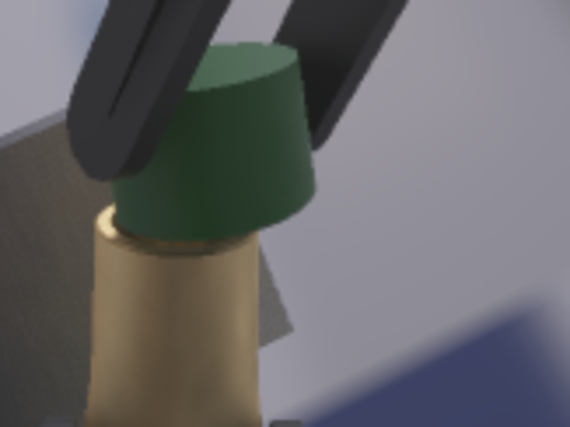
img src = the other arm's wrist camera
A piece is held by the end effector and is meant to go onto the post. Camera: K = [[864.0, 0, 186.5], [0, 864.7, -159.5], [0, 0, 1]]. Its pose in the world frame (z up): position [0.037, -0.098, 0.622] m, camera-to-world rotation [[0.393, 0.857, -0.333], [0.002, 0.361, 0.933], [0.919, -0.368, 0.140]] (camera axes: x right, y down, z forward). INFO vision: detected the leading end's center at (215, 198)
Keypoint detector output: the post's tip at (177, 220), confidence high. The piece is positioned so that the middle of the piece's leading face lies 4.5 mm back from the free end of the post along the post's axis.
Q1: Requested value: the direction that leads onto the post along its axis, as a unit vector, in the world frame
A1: [0.87, 0.30, -0.39]
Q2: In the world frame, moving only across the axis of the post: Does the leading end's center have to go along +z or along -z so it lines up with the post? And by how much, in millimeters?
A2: -z, 4 mm
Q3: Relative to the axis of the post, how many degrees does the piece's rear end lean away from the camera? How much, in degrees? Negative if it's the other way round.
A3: -1
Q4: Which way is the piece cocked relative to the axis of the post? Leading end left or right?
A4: right
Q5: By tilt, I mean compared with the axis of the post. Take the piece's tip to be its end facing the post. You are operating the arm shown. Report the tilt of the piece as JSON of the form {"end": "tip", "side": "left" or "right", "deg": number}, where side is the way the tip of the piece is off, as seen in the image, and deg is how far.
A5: {"end": "tip", "side": "right", "deg": 9}
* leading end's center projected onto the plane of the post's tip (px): (214, 235)
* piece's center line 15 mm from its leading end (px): (198, 77)
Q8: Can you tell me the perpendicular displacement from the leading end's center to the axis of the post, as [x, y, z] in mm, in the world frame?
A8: [-3.3, 4.6, -3.7]
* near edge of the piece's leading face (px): (217, 240)
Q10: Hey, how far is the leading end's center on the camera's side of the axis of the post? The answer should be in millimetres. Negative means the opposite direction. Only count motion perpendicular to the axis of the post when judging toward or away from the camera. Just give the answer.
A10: 5
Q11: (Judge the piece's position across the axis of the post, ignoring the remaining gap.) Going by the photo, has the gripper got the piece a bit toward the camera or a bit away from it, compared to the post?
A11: A bit toward the camera, 5 mm.
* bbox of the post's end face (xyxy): [98, 193, 256, 252]
